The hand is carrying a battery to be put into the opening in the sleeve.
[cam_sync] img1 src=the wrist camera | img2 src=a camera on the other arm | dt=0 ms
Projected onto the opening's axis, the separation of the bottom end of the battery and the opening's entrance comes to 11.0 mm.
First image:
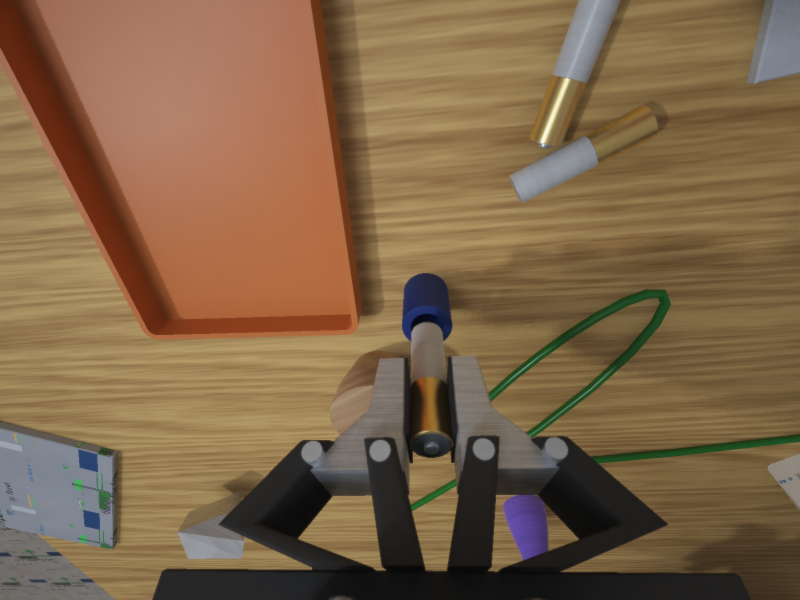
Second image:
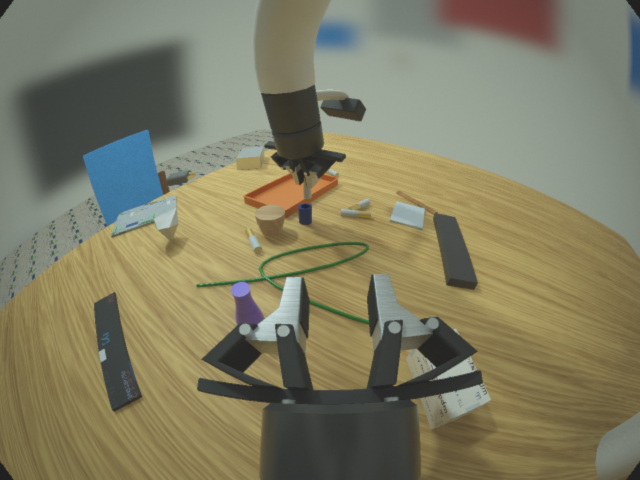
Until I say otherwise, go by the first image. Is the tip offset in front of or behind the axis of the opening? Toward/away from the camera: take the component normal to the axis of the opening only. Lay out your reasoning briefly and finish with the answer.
The first image: tip at [426, 334], opening at [427, 327]
The second image: tip at [307, 197], opening at [305, 206]
Let g be the gap along the axis, d the offset away from the first image's camera, and s the offset to the right in the first image
s ≈ -0.2 mm
In the first image it looks 2.3 mm out along the axis: 0.6 g + 0.8 d = 2.3
In the second image it looks 11.7 mm out along the axis: 0.88 g - 0.38 d - 0.28 s = 11.7
Solving: g = 10.9 mm, d = -5.3 mm
So: in front
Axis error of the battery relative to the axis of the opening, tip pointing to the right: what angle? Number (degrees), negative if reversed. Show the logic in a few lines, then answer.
Tip at [426, 334]
30 mm back along its center line: [429, 401]
If it were straight, that would be at [429, 401]
The difference has a component of 0.0 px to the left
At about 3.67 px/mm, that's 0.0 / 3.67 = 0.0 mm
Its rear end leans asin(0.0 / 30) = 0° that way
So: 0
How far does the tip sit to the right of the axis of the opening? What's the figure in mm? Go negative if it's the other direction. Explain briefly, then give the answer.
Tip at [426, 334], opening at [427, 327]
Gap along the axis ≈ 11.0 mm
Pushed straight in, it lands at [426, 315]
Its miss has a component of 0.5 px to the left
Scale that way ≈ 2.72 px/mm
Offset = 0.5 / 2.72 = 0.2 mm
So: -0.2
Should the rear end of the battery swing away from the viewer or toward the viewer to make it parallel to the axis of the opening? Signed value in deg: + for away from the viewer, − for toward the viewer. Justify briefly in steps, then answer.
Tip at [426, 334]
30 mm back along its center line: [429, 401]
If it were straight, that would be at [429, 401]
The difference has a component of 0.0 px toward the viewer
At about 2.55 px/mm, that's 0.0 / 2.55 = 0.0 mm
Its rear end leans asin(0.0 / 30) = 0° that way
So: 0
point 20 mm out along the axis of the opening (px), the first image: [428, 363]
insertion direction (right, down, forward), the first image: [0.04, -0.54, 0.84]
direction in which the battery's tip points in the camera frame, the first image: [0.04, -0.54, 0.84]
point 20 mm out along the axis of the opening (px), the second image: [305, 192]
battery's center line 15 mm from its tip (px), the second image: [307, 187]
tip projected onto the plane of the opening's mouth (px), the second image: [307, 204]
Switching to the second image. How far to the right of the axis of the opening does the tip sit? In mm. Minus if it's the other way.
2.9
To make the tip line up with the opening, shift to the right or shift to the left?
left
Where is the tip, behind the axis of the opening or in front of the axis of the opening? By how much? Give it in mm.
behind, 4.4 mm
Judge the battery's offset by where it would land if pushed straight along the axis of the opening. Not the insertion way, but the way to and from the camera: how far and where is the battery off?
4.4 mm too far from the camera
